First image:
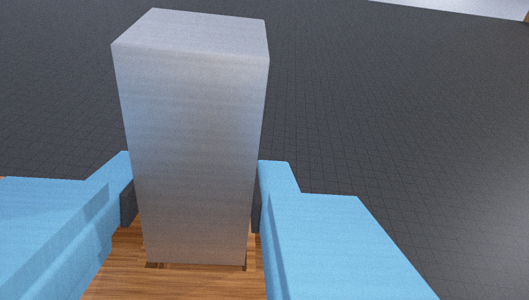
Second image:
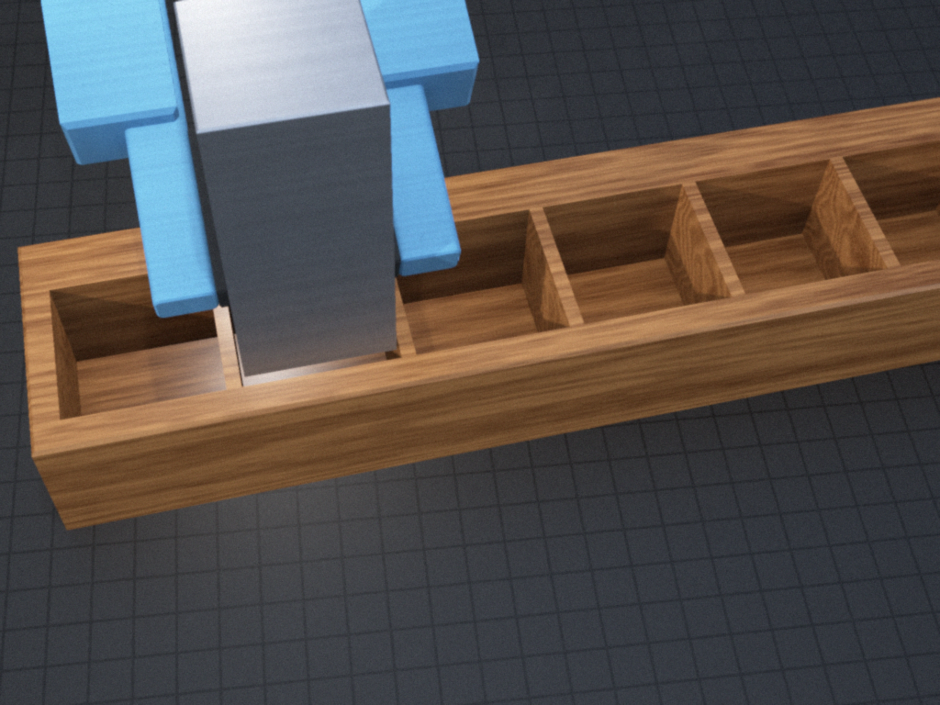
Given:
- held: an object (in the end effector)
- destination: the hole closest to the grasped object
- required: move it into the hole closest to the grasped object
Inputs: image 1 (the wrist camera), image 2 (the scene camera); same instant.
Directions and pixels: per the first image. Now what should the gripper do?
It's lined up and straight, so guide it straight in.
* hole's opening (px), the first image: (202, 230)
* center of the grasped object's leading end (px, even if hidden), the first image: (202, 227)
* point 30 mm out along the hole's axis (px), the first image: (202, 165)
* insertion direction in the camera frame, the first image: [-0.11, 0.81, 0.58]
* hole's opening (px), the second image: (308, 308)
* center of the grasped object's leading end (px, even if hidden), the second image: (308, 304)
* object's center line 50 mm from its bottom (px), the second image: (288, 134)
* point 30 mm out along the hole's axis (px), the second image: (297, 214)
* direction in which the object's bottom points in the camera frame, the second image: [-0.02, 0.57, 0.82]
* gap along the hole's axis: 1.5 mm
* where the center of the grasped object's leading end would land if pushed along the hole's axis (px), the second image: (308, 308)
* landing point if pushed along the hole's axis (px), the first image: (202, 230)
